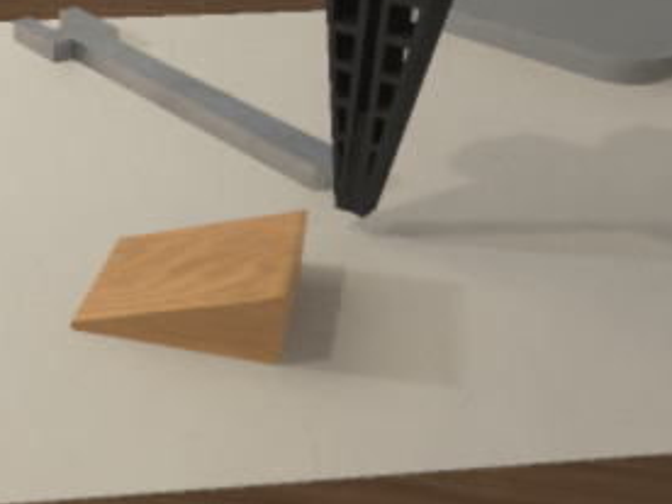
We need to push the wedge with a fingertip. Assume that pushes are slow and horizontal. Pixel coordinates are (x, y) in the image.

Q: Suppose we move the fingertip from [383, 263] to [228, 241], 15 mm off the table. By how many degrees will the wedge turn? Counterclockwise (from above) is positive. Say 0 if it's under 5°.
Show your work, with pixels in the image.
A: In the image, it goes mostly left.
The center of mass is at [217, 282]. Projected to the push's height, it's at [218, 267].
The push's line passes above the center of mass.
Pushing left, above the center of mass, turns it counterclockwise.
Answer: 36
